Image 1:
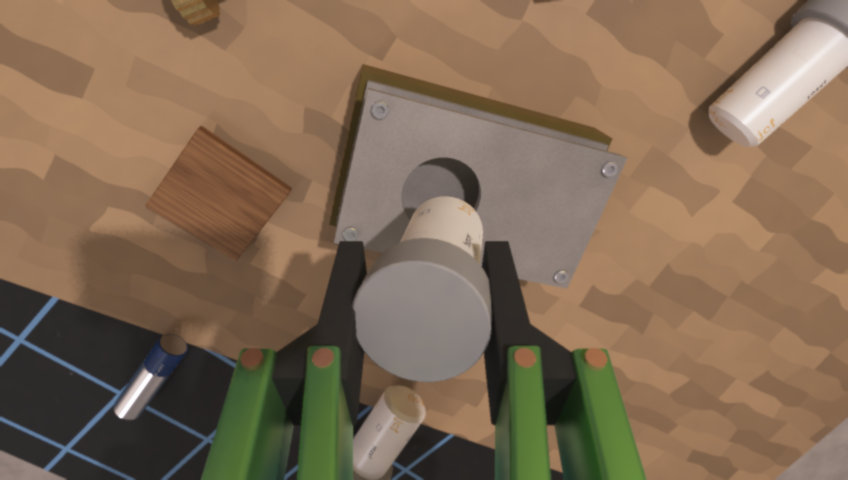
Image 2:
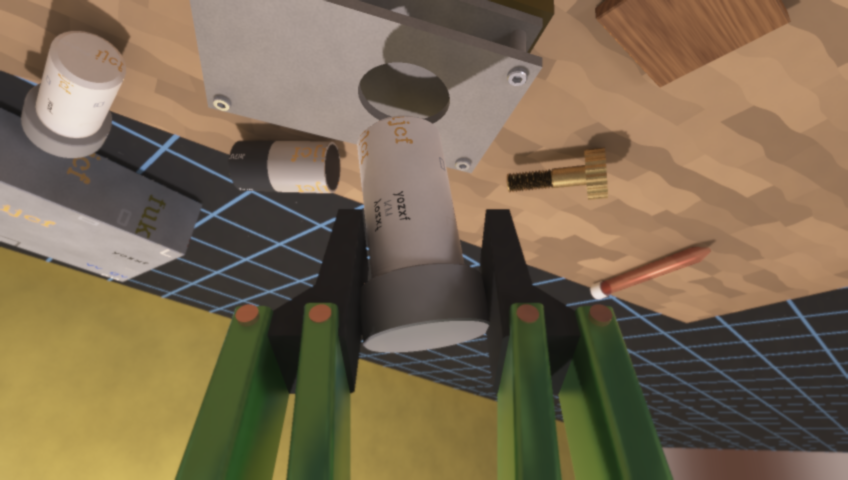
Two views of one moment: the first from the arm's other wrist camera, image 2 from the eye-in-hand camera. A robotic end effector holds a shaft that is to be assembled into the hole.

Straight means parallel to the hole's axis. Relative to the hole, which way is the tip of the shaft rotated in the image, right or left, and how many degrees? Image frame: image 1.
Right, 12 degrees

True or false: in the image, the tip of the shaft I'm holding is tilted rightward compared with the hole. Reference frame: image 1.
True

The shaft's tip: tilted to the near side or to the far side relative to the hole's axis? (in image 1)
Far side

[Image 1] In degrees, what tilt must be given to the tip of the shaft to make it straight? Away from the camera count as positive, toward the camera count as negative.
-8°

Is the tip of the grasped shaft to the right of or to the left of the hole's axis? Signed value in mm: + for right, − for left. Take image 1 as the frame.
-2.2

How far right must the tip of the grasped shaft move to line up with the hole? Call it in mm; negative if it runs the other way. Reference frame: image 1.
2.2

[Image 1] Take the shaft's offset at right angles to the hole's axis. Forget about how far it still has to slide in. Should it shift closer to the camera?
Yes

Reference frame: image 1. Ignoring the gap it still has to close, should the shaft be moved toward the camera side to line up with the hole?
Yes
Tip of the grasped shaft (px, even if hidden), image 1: (446, 229)
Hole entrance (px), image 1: (441, 196)
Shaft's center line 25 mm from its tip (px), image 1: (438, 259)
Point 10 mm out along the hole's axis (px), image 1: (445, 206)
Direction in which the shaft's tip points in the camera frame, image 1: [0.14, -0.39, 0.91]
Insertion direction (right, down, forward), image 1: [-0.10, -0.45, 0.89]
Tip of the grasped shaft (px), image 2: (398, 137)
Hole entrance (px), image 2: (403, 98)
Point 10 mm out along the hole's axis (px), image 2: (400, 121)
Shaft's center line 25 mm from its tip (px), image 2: (409, 210)
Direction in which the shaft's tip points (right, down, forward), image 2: [-0.14, -0.91, 0.38]
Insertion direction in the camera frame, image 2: [0.10, -0.89, 0.45]
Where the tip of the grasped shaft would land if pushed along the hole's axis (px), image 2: (406, 88)
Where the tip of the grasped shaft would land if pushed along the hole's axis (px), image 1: (439, 207)

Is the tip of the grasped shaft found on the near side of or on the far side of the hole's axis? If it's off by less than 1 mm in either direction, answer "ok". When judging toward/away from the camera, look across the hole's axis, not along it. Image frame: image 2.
Near side

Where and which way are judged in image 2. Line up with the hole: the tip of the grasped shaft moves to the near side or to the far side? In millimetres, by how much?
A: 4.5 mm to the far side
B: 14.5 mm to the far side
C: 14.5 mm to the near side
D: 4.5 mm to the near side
A
